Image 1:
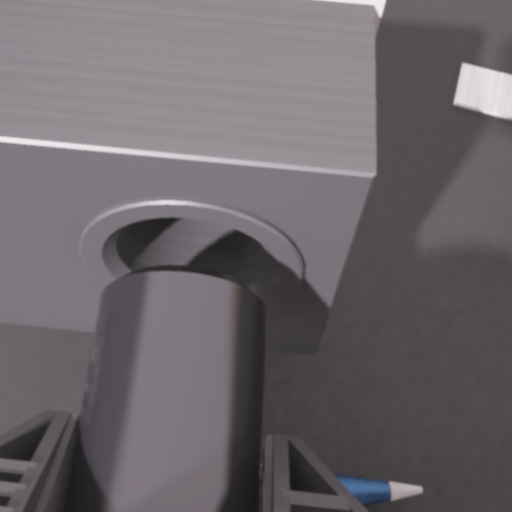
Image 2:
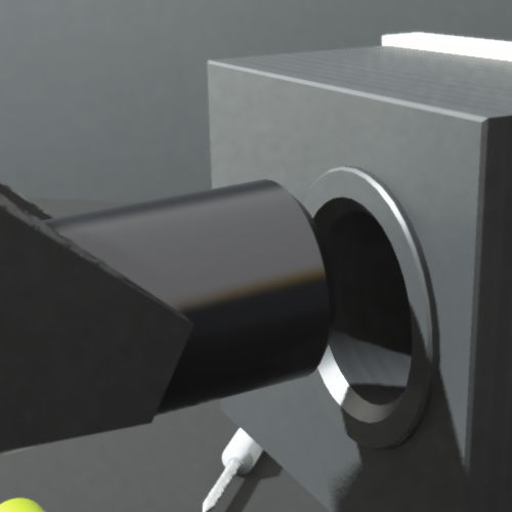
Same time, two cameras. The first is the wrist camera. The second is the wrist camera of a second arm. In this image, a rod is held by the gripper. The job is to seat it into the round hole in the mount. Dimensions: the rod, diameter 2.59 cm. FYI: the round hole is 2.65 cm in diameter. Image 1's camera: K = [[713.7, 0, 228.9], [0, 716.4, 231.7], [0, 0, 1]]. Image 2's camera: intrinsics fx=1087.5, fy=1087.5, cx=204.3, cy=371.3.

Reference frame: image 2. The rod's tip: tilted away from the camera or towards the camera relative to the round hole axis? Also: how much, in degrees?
Away, 0.9°
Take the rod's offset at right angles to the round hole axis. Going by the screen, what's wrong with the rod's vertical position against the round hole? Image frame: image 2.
It's high
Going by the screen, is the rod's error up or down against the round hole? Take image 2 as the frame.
The error is up on the screen.
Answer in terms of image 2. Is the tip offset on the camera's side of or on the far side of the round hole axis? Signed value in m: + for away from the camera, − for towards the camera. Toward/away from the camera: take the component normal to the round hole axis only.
-0.0024
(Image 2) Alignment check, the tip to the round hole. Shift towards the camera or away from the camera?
Away
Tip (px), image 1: (185, 296)
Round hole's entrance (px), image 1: (190, 267)
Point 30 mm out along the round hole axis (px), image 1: (164, 443)
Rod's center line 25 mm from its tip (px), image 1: (167, 461)
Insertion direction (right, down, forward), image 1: [0.10, -0.84, 0.53]
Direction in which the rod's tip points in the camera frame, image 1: [0.07, -0.87, 0.49]
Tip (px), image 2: (292, 276)
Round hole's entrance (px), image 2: (351, 311)
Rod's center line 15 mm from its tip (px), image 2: (186, 300)
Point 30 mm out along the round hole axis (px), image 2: (139, 348)
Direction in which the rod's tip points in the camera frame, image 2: [0.91, -0.23, 0.34]
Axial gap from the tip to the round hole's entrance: 0.0088 m
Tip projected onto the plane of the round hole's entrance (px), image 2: (352, 267)
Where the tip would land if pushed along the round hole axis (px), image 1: (192, 248)
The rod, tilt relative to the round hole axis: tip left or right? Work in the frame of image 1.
Left
